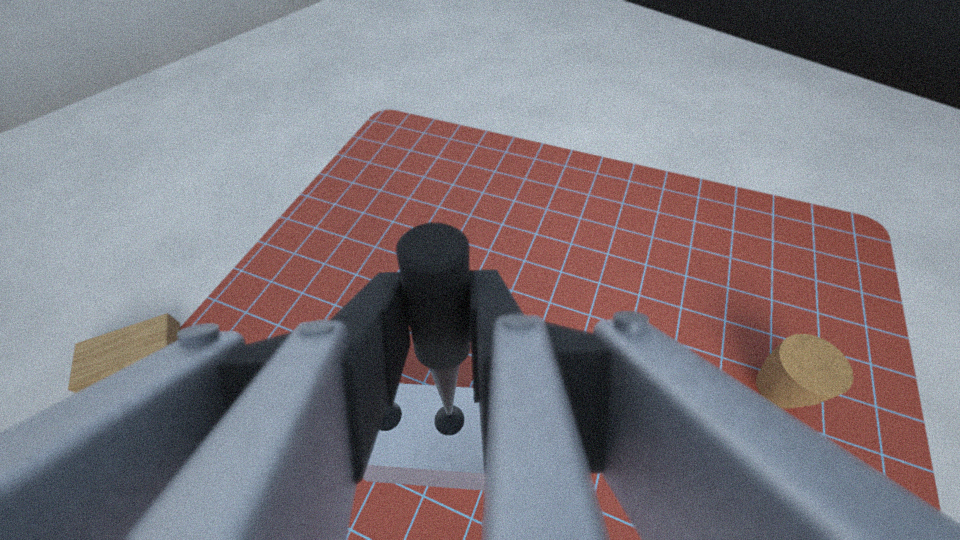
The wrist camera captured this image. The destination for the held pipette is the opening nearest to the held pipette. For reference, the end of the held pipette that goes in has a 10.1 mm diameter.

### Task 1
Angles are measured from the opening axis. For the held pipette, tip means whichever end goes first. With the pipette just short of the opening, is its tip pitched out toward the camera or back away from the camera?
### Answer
Out toward the camera

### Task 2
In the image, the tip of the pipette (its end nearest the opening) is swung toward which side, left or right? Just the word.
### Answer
left

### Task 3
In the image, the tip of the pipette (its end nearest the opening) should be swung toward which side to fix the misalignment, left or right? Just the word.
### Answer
right

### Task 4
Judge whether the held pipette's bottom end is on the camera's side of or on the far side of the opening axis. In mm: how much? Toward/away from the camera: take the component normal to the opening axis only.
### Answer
5.6 mm to the camera's side

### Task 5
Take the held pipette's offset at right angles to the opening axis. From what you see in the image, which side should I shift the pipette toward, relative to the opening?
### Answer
The left

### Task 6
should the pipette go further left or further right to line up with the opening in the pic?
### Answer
further left

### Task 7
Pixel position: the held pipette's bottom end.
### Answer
(449, 412)

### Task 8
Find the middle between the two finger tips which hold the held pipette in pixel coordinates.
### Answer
(439, 308)

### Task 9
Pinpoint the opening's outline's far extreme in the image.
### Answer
(445, 405)

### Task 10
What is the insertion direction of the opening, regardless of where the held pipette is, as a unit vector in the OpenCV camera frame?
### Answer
[0.03, 0.58, 0.81]

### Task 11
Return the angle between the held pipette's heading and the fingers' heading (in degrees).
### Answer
57

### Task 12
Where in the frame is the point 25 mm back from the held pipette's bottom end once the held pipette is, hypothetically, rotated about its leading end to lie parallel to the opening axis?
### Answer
(440, 384)

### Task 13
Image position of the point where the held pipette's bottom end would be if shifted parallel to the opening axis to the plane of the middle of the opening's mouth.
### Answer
(455, 433)
